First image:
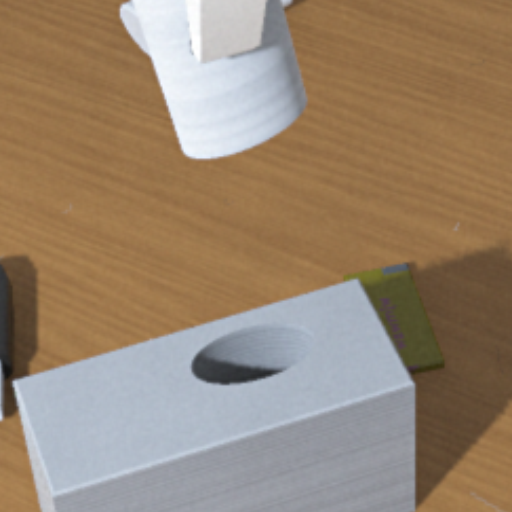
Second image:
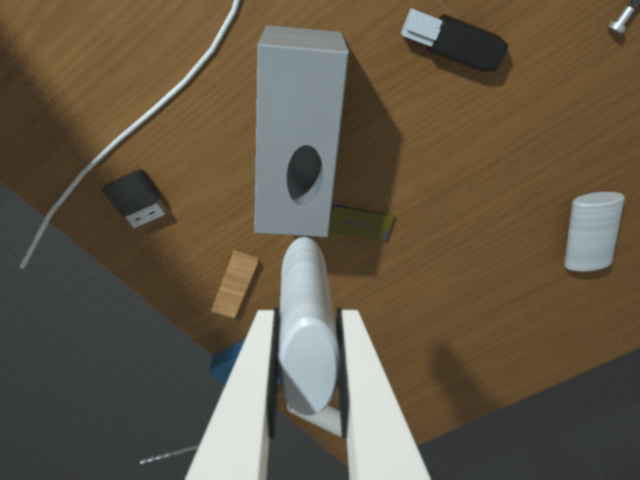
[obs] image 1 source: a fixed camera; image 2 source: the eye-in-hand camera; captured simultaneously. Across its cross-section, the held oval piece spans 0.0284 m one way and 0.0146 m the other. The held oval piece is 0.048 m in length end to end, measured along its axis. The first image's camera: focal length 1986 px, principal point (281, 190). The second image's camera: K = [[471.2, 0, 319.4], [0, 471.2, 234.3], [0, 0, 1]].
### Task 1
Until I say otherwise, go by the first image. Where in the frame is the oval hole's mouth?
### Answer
(253, 353)

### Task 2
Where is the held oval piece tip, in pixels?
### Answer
(245, 126)

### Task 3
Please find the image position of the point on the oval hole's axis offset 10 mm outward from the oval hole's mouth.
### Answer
(250, 324)

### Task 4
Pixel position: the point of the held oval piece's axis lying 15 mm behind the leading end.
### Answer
(230, 75)

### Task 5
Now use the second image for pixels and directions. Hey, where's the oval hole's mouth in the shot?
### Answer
(304, 176)

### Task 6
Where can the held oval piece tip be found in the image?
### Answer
(304, 275)

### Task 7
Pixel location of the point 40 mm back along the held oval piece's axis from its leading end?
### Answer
(308, 351)

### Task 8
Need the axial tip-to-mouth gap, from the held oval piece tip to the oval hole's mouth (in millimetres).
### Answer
70.8 mm

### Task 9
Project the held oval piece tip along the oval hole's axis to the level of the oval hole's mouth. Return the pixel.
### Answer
(304, 182)

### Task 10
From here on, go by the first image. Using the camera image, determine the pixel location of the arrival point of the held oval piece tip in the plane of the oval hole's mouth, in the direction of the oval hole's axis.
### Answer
(263, 350)

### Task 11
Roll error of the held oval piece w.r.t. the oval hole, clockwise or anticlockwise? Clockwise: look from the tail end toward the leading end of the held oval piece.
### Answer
anticlockwise

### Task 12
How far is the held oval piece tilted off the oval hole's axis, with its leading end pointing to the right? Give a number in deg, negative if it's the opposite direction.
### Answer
9

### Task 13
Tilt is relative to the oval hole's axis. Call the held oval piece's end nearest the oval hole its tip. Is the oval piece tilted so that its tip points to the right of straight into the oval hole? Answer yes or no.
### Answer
yes

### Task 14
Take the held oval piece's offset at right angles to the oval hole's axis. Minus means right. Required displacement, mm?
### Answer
2.5 mm

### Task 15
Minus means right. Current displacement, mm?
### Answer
-2.5 mm

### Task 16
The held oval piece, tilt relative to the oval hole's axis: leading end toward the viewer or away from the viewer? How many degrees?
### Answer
away, 1 degree

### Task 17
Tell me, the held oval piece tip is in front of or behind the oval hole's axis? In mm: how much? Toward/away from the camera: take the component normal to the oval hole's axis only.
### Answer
behind, 0.6 mm

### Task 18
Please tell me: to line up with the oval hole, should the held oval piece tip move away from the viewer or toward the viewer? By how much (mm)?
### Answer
toward, 0.6 mm

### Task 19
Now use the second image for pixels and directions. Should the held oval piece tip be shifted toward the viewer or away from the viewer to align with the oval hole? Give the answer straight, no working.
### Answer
toward

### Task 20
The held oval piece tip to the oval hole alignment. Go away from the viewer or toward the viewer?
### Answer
toward
